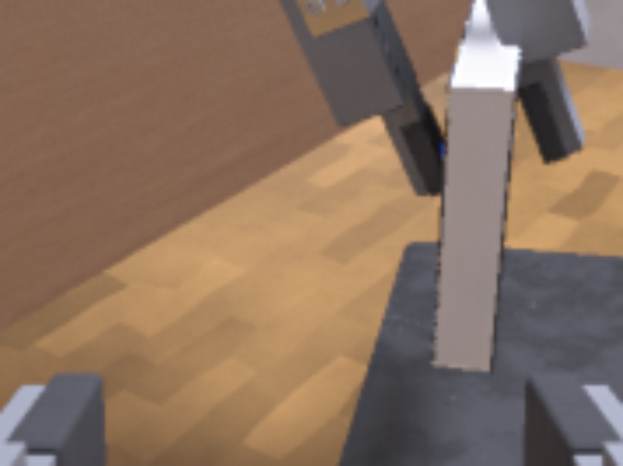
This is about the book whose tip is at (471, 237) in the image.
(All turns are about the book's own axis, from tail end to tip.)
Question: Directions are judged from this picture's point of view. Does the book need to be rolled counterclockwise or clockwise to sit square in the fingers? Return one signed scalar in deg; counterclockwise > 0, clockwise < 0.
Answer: 24
